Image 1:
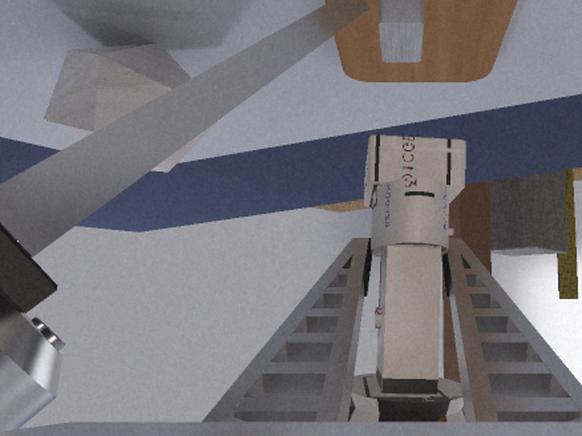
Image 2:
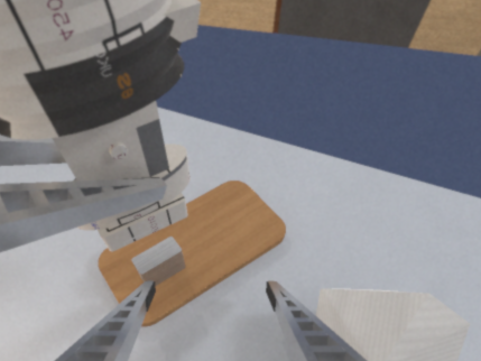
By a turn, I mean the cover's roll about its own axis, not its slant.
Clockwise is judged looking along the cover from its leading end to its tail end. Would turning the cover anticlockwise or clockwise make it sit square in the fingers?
clockwise
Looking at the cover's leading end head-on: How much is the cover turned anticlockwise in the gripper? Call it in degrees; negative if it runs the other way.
5
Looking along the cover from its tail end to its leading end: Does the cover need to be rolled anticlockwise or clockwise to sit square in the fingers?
anticlockwise
